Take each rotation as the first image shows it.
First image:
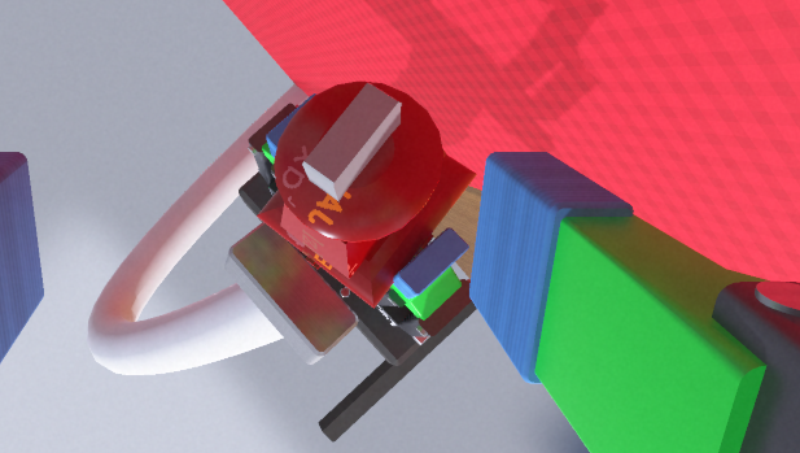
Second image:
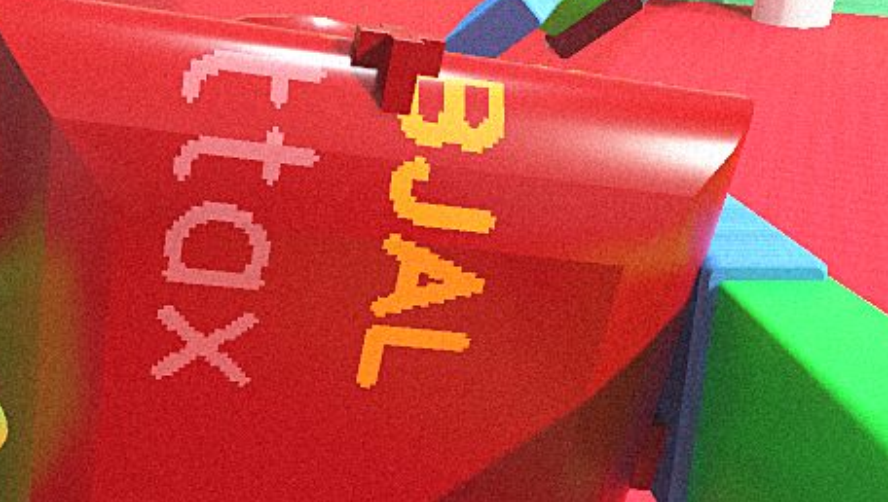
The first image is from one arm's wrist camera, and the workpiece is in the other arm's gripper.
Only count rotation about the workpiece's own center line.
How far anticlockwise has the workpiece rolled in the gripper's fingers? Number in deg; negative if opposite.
+9

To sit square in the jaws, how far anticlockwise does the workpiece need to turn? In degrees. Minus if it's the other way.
-9
